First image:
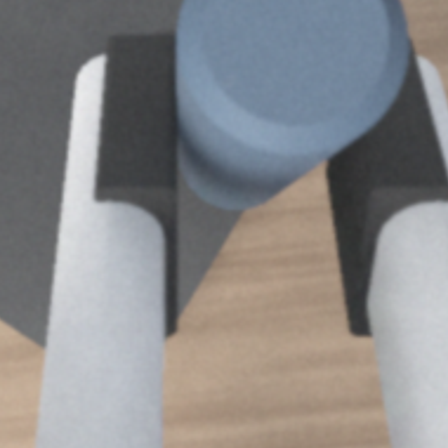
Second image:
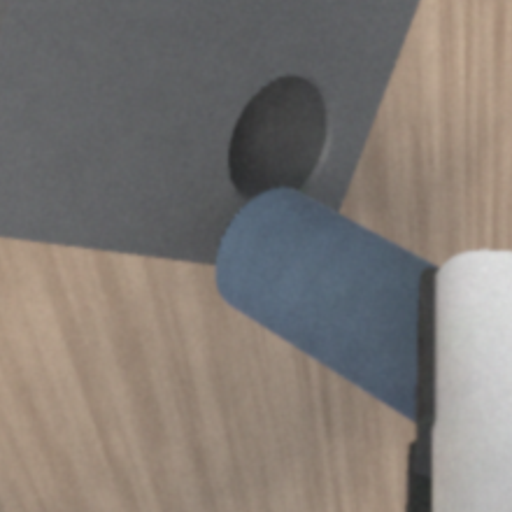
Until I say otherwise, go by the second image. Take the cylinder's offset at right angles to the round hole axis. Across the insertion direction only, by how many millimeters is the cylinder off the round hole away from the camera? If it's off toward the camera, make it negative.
-3 mm

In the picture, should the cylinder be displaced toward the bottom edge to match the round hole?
No

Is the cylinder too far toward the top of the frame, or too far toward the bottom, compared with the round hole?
Too far toward the bottom

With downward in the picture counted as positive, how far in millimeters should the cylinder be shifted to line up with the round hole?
-15 mm
